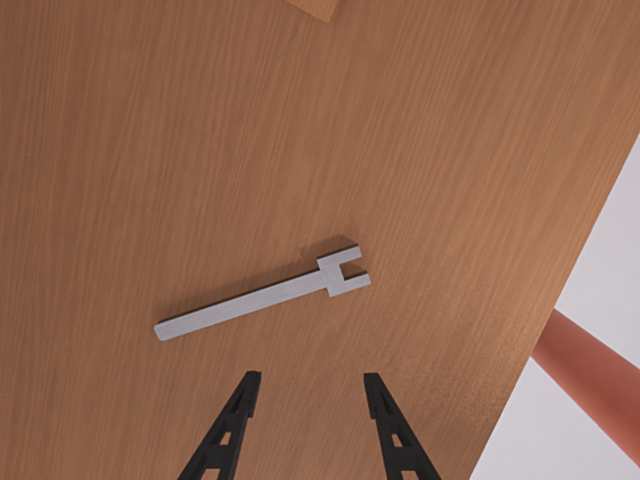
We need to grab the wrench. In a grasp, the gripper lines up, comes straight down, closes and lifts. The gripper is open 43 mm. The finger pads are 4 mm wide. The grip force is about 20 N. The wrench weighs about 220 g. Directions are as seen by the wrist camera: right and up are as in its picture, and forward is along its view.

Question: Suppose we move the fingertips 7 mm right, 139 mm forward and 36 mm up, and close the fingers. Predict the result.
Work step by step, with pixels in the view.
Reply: Open fingertips: (297, 267) and (353, 268)
Their height above the table: 18 mm
Way in: clear.
Between the pads: nothing. They close 9 mm short of it.
Answer: The fingers miss it, and close on air.

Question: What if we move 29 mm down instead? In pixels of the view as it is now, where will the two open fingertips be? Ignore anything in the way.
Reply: (261, 444) and (363, 445)

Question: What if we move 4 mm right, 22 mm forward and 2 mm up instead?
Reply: (277, 355) and (367, 356)

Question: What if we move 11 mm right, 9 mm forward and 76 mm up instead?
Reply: (288, 197) and (385, 199)

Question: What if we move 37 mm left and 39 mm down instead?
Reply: (174, 468) and (276, 469)
